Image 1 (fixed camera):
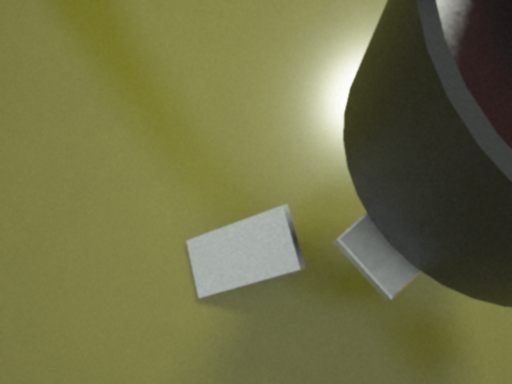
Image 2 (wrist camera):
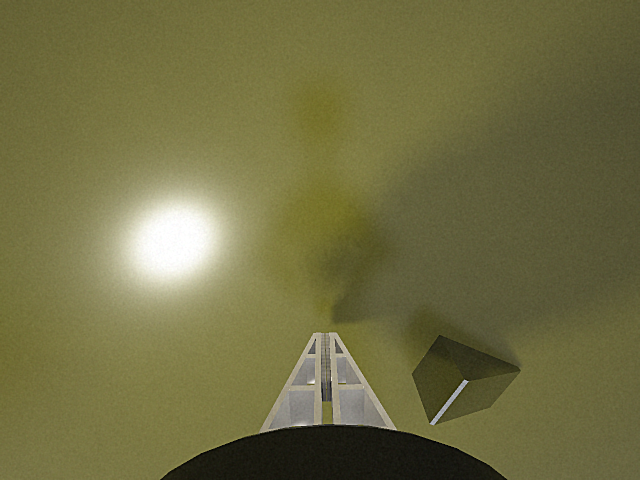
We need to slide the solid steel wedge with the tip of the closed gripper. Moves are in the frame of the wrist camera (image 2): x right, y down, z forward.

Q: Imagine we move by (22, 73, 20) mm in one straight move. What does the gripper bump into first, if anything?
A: Nothing

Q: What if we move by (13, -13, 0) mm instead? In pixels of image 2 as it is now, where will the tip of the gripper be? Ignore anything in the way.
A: (357, 310)

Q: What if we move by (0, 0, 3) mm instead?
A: (325, 339)

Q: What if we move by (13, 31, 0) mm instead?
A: (355, 414)
